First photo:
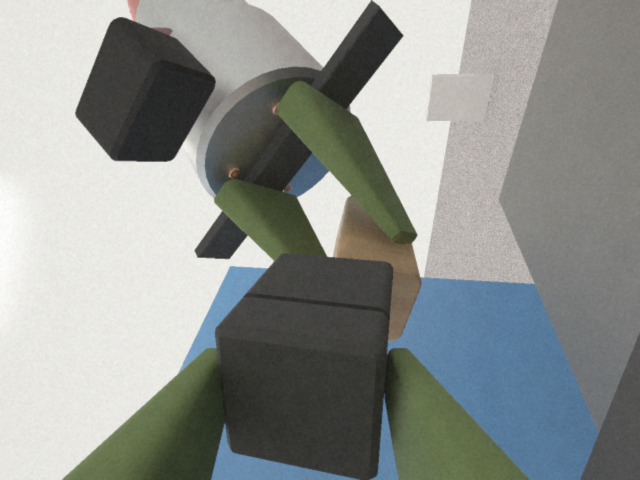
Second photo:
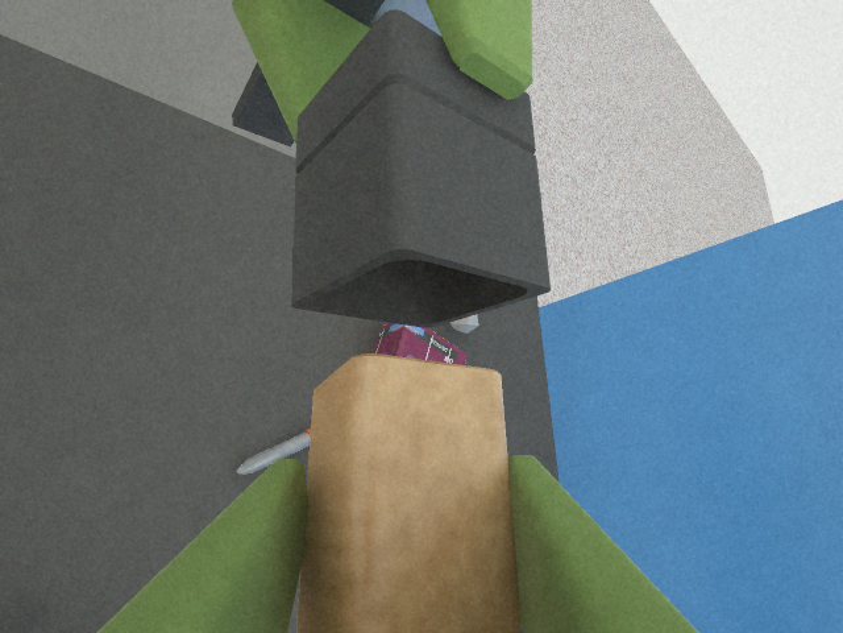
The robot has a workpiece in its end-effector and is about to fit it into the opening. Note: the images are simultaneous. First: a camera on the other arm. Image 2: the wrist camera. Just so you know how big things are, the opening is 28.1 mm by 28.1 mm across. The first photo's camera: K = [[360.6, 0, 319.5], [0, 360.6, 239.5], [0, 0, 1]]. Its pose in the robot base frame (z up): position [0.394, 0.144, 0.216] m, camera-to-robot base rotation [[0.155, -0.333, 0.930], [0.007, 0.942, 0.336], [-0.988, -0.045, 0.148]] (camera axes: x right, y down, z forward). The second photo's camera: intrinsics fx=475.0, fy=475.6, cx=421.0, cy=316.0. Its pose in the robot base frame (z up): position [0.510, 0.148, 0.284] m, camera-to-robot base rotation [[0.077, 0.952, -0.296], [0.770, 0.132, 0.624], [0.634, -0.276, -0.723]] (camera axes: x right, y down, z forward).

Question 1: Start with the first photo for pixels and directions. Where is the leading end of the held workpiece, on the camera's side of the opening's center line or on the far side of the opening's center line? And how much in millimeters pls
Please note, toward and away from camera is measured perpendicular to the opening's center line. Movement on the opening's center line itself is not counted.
2 mm to the far side
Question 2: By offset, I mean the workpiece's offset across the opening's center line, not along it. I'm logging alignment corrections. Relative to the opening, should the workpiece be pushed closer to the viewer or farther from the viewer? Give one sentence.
It should be pushed closer to the viewer.
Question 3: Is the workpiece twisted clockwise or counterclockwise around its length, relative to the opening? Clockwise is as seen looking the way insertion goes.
Counterclockwise
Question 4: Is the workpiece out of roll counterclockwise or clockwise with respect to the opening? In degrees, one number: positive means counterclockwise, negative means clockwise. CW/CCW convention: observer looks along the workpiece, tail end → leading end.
+13
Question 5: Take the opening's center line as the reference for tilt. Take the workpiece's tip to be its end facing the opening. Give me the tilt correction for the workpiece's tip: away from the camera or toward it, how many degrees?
Toward the camera, 5°
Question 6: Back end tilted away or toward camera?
toward
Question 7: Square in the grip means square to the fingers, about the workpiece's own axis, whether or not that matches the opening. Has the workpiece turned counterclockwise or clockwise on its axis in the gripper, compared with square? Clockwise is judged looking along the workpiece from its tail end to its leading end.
Clockwise
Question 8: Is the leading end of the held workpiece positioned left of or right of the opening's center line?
Right
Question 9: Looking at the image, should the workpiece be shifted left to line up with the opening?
Yes
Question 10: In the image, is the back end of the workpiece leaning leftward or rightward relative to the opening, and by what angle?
Leftward, 7°
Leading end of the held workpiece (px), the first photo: (369, 302)
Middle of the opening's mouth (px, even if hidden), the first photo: (332, 309)
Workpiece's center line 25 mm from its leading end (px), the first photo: (369, 263)
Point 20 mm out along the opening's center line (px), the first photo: (343, 279)
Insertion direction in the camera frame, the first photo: [-0.22, 0.33, -0.92]
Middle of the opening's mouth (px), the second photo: (417, 298)
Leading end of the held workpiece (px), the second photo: (403, 381)
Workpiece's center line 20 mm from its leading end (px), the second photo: (403, 501)
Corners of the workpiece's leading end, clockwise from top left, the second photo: (312, 390), (358, 351), (505, 370), (433, 401)
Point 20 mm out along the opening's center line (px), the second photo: (422, 421)
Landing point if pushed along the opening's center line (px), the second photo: (401, 313)
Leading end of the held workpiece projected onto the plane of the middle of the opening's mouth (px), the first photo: (365, 323)
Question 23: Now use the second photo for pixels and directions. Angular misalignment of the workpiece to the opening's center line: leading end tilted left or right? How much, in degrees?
1 deg right
